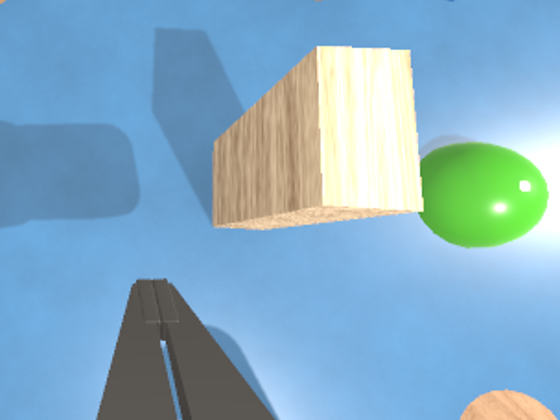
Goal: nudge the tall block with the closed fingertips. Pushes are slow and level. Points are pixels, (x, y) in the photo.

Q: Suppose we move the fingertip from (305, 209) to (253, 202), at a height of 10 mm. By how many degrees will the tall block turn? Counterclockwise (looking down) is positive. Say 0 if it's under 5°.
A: -28
